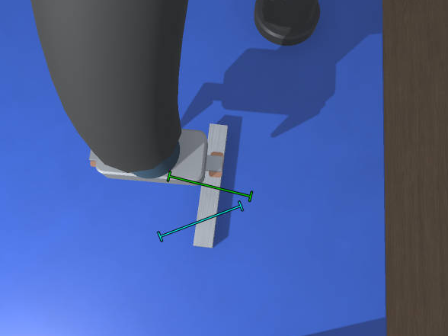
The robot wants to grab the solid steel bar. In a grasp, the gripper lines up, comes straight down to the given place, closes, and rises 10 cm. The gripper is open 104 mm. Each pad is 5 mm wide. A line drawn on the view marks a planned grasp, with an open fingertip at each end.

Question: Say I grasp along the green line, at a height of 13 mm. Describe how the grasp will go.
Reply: It's held firmly, and lifts cleanly.
